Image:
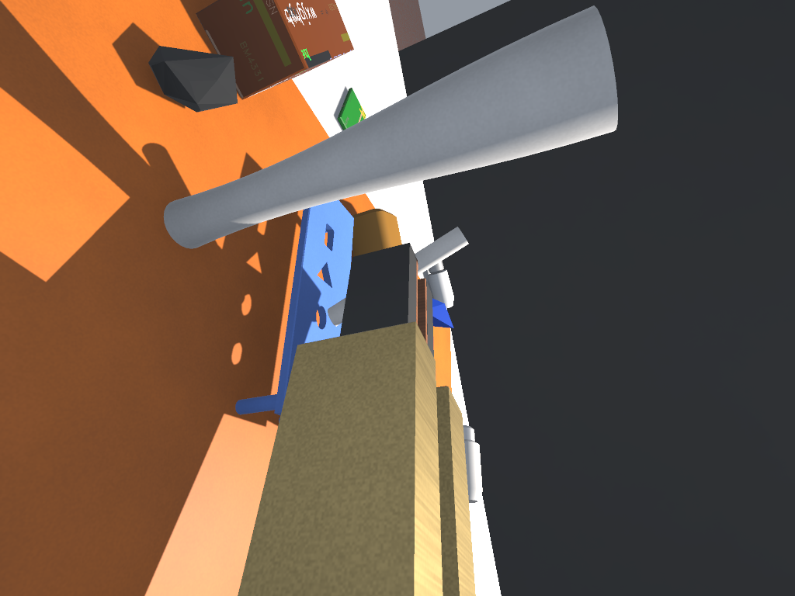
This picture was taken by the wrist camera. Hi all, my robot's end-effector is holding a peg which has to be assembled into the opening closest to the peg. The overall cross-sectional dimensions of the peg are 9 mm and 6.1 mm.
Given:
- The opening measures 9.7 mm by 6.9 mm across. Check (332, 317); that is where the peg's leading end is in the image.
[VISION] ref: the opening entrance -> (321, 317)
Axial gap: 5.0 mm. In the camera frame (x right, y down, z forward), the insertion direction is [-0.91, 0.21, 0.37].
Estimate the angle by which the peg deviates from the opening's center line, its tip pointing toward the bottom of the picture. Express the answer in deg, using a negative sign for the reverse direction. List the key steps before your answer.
Tip at (332, 317)
50 mm back along its center line: (446, 245)
If it were straight, that would be at (460, 288)
The difference has a component of 46.9 px toward the top of the picture
At about 2.9 px/mm, that's 46.9 / 2.9 = 16.2 mm
Its rear end leans asin(16.2 / 50) = 19° that way, so its tip points toward the bottom of the picture
So: 19
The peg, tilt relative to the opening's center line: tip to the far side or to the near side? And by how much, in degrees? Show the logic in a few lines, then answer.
If it were straight, the peg would be seen about 60° from end-on
It's seen about 72° from end-on
Its rear end leans 72 - 60 = 12° to the far side, so its tip points to the near side
So: near side, 12 degrees
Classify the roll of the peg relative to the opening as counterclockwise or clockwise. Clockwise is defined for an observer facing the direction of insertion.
clockwise
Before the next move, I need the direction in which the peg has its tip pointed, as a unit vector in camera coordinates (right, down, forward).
[-0.84, 0.52, 0.16]
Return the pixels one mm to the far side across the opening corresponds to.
1.4
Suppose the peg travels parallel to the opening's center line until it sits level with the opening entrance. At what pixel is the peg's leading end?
(321, 319)
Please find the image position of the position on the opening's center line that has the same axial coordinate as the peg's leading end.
(332, 314)
